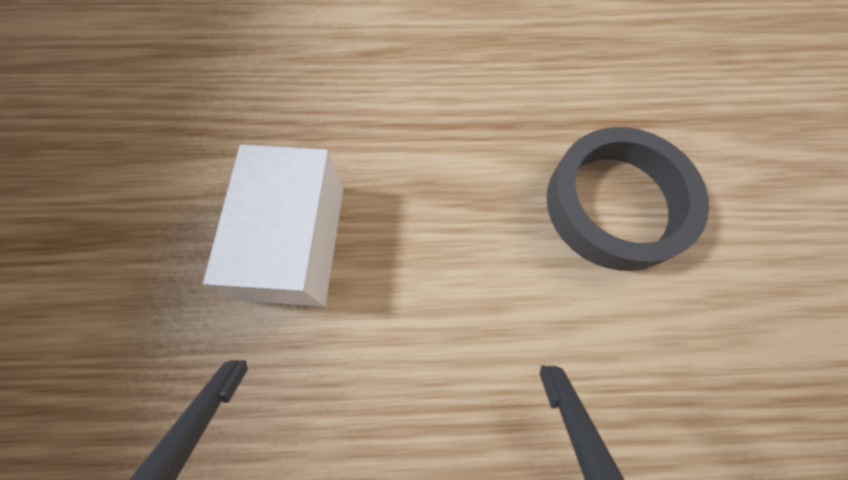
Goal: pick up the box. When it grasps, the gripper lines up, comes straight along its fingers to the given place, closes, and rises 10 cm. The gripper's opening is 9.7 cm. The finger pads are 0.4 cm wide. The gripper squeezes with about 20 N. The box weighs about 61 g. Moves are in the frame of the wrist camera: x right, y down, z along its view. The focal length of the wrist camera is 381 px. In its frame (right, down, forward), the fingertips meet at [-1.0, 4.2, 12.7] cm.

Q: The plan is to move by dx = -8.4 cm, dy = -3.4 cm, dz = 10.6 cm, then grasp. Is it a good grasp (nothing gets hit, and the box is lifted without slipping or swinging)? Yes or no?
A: Yes

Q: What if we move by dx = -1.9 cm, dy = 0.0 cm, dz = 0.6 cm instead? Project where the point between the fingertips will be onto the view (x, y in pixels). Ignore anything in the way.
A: [340, 360]

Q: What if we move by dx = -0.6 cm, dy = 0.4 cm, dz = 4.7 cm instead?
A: [388, 340]

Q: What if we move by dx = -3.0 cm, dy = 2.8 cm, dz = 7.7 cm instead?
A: [349, 371]

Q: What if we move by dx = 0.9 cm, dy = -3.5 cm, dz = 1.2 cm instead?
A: [420, 259]
